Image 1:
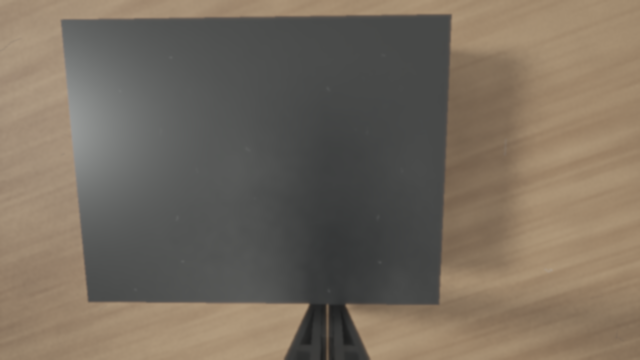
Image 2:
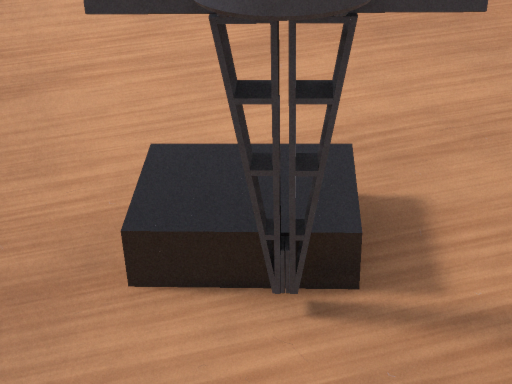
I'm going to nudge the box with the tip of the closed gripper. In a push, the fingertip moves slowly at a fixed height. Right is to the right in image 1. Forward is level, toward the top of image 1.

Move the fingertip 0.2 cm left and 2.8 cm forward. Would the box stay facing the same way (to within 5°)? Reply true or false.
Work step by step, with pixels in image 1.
The push goes from [327, 311] to [322, 229].
In image 1, it goes mostly up.
The center of mass is at [267, 164].
The push's line passes right of the center of mass.
Pushing up, right of the center of mass, turns it counterclockwise.
Answer: false

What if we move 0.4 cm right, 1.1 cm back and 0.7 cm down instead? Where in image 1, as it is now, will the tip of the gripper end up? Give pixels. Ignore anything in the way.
[337, 330]

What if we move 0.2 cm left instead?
[321, 311]
